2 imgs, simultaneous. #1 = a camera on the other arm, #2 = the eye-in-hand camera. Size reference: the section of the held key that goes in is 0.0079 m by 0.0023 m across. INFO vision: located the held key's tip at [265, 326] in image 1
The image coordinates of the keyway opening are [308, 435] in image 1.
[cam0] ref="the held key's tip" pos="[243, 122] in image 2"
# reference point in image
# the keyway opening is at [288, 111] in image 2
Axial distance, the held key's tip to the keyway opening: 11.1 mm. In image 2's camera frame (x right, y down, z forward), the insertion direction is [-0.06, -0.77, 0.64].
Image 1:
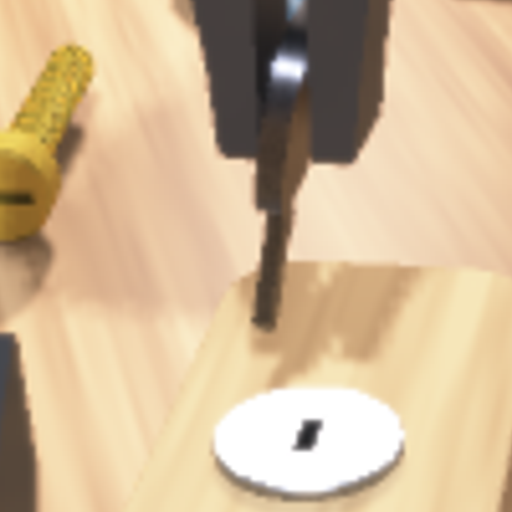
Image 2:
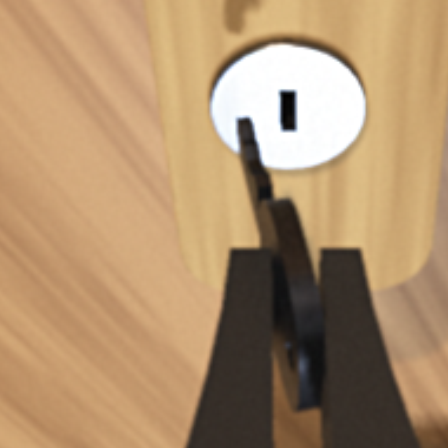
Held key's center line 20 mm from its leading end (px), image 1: [284, 193]
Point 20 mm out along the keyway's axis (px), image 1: [301, 294]
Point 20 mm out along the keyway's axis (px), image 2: [291, 201]
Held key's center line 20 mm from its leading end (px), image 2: [270, 229]
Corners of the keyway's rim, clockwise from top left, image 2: [277, 88], [297, 88], [298, 132], [279, 132]
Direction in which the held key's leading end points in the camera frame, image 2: [-0.24, -0.80, 0.55]
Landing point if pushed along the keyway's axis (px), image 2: [243, 73]
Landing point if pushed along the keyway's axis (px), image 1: [270, 402]
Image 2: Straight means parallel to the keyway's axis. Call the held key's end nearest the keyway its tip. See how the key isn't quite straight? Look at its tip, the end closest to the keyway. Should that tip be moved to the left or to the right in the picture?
Right
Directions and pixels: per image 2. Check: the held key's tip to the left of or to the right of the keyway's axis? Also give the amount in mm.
Left, 7 mm
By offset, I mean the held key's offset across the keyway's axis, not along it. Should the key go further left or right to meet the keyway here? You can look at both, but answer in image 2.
right
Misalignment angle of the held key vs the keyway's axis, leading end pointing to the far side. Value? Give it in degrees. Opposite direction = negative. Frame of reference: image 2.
-5
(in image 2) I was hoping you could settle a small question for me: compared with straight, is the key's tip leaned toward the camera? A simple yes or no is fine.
Yes
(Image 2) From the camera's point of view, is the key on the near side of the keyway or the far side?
The near side.
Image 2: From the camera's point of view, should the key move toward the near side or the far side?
Toward the far side.
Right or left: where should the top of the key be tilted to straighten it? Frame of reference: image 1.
left
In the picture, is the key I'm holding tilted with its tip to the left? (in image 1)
Yes
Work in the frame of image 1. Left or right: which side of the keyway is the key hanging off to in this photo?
left
